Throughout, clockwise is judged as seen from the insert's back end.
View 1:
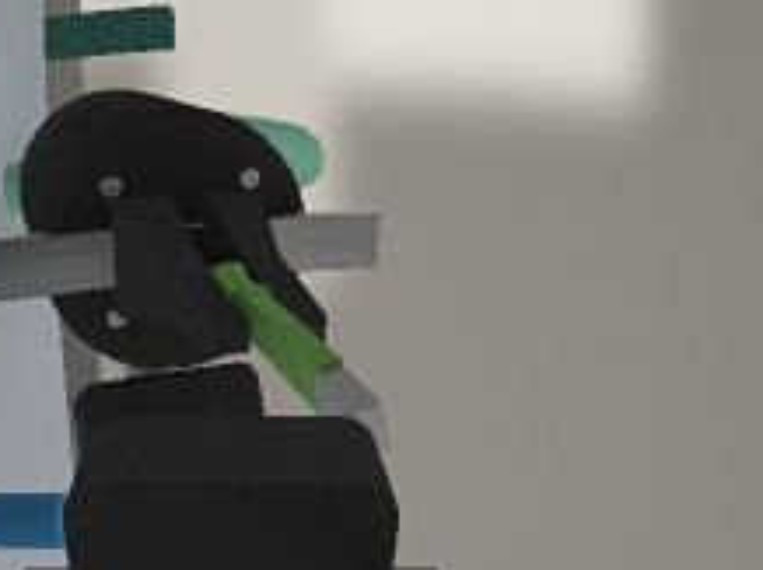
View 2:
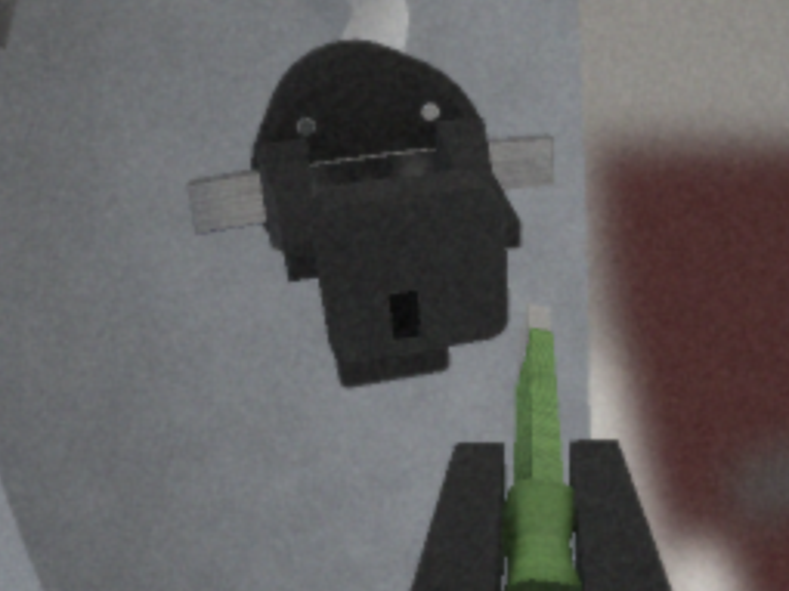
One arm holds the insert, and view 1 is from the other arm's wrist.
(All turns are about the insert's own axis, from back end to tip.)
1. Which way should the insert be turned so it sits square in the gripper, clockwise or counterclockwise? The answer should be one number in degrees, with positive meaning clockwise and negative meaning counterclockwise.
-15
